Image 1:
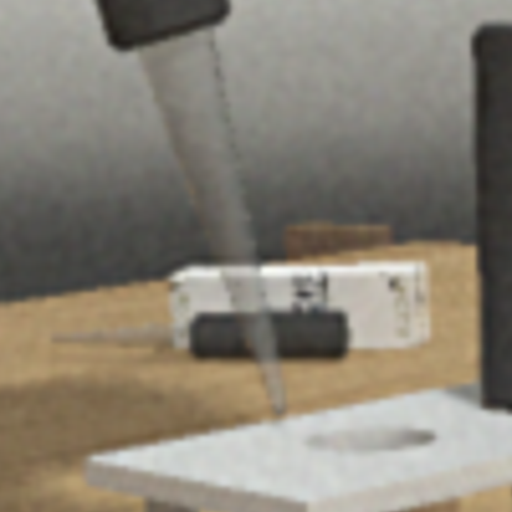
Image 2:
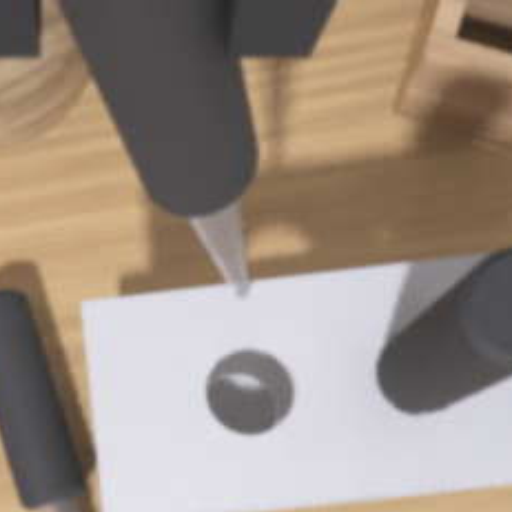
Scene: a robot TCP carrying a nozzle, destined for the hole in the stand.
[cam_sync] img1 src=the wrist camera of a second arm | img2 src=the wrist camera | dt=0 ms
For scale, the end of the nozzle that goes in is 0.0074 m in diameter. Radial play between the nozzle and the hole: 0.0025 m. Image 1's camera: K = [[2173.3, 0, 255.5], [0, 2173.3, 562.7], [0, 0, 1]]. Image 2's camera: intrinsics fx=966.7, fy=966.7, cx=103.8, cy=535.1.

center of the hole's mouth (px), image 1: (370, 439)
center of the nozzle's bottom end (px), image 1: (281, 411)
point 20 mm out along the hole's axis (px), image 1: (362, 221)
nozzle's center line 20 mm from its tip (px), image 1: (223, 211)
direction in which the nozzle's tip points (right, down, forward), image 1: [0.28, 0.93, 0.25]
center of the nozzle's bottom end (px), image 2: (242, 296)
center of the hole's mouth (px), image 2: (250, 390)
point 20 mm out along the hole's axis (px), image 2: (267, 363)
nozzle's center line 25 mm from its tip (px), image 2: (216, 215)
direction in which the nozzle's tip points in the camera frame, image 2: [0.25, 0.12, 0.96]
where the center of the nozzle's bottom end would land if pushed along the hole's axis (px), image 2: (242, 298)
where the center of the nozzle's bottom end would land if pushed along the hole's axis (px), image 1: (282, 424)
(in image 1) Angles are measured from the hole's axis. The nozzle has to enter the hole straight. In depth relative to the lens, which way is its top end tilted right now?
Toward the lens
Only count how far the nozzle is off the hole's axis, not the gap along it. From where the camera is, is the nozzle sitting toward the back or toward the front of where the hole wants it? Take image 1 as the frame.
back
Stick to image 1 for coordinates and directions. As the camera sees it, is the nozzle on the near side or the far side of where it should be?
the far side
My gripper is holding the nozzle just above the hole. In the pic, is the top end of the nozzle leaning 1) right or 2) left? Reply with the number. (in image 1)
2
